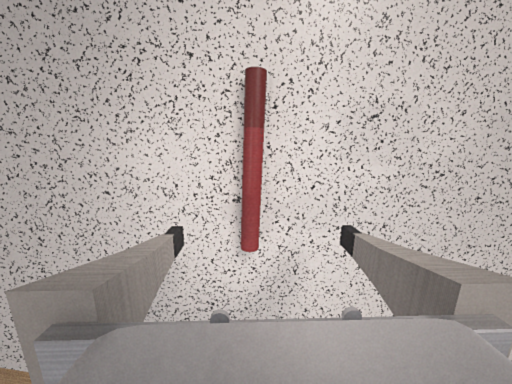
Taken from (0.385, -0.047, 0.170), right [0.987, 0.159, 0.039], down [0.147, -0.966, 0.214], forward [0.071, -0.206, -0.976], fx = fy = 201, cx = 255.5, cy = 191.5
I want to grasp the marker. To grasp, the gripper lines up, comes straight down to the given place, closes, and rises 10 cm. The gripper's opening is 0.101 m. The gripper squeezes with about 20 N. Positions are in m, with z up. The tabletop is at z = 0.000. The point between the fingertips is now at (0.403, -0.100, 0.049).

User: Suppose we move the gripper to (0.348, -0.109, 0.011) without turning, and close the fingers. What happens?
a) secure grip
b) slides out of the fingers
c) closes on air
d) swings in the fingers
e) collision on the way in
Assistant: e
